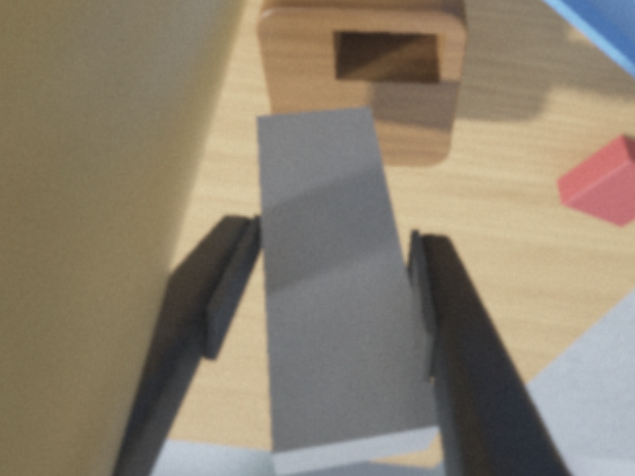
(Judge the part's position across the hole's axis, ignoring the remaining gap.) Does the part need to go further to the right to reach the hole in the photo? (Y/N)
Y

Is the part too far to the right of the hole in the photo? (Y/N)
N

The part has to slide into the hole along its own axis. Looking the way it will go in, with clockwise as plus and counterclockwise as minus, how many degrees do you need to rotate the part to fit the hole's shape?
-4°

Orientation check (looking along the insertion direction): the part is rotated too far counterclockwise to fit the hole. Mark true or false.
False

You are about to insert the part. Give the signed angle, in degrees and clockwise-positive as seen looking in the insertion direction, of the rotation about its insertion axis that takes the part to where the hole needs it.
-4°

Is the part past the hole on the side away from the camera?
Yes

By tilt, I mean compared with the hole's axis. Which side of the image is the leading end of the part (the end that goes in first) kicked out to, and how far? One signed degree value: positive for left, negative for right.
13°

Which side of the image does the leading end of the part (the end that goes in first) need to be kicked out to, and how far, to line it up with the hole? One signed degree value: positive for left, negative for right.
-13°
